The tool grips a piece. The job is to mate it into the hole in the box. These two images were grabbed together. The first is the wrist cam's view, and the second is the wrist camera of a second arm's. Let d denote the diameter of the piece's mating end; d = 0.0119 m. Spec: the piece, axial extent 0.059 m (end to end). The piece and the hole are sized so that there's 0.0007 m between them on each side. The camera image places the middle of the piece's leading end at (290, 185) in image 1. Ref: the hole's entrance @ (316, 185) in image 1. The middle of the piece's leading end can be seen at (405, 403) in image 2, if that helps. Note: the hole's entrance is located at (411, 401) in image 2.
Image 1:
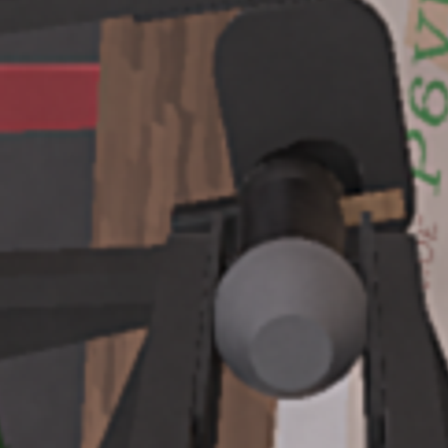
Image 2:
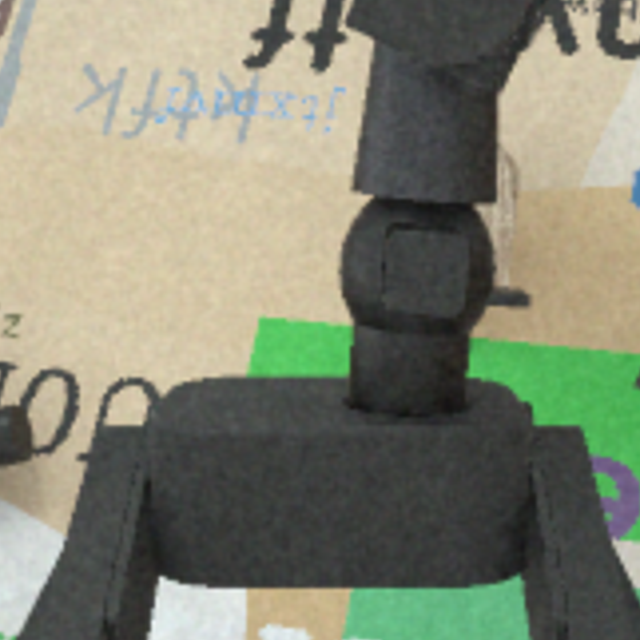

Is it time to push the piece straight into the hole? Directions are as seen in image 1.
Not yet. Tilt the piece's back end 4 degrees toward the top of the picture, pivoting on its tip. Shift the piece 3.8 mm to the right. Then guide it straight in.
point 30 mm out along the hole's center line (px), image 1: (317, 236)
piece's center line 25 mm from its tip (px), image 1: (290, 241)
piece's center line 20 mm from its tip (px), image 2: (422, 204)
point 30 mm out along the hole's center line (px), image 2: (414, 106)
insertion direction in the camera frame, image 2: [0.00, 0.98, 0.20]
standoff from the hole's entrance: 0.6 mm
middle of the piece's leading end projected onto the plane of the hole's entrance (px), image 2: (405, 409)
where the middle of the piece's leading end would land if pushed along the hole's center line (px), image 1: (290, 184)

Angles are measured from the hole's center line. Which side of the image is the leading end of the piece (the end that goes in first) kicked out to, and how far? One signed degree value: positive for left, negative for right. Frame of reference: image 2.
4°

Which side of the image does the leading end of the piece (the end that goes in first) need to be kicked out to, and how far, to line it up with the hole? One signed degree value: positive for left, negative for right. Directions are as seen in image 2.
-4°
